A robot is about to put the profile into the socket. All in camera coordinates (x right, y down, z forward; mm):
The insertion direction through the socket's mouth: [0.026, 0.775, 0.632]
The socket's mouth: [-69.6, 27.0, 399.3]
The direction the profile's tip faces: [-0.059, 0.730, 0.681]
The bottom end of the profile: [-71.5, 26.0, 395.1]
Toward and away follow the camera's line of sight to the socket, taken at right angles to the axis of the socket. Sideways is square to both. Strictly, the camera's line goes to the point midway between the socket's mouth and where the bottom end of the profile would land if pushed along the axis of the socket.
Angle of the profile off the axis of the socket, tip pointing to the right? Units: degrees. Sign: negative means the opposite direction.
-4

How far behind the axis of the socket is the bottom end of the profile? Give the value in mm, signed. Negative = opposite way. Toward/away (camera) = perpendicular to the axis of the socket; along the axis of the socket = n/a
-2.1

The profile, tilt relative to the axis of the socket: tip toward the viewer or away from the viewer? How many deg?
5° away

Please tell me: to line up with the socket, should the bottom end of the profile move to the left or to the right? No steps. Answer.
Right
